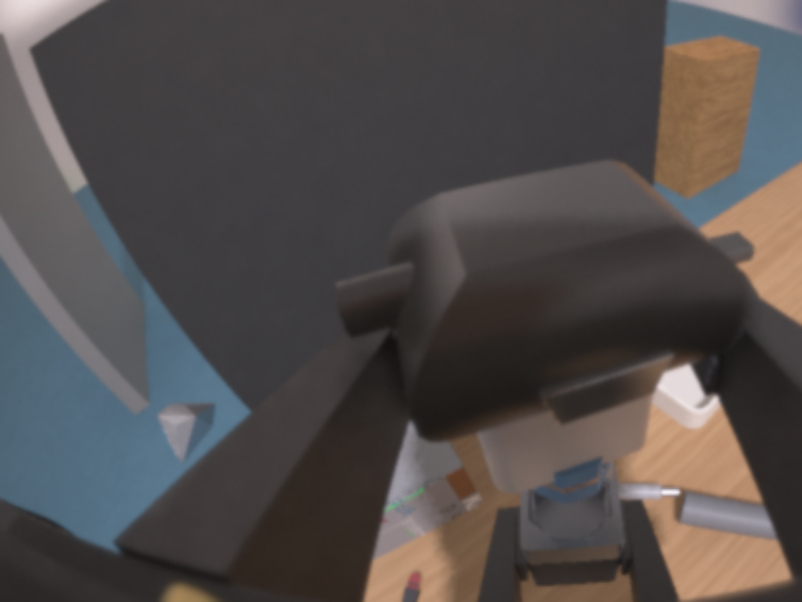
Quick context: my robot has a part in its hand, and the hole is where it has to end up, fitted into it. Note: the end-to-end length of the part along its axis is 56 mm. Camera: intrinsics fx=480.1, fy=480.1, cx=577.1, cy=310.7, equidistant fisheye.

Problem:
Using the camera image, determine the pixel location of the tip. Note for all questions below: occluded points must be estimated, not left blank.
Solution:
[567, 469]

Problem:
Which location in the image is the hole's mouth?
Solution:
[569, 502]

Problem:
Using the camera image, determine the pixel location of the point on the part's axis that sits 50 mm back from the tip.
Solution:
[553, 253]

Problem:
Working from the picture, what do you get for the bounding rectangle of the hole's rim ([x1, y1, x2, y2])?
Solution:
[531, 469, 608, 537]

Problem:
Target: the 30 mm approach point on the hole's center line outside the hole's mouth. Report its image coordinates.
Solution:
[564, 430]

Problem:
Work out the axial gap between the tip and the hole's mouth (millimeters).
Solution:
18.7 mm

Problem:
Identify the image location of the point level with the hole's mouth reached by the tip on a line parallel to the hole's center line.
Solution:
[570, 508]

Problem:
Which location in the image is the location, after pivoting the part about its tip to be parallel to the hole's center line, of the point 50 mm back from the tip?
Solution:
[553, 253]

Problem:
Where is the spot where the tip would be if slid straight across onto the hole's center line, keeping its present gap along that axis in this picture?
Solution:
[566, 462]
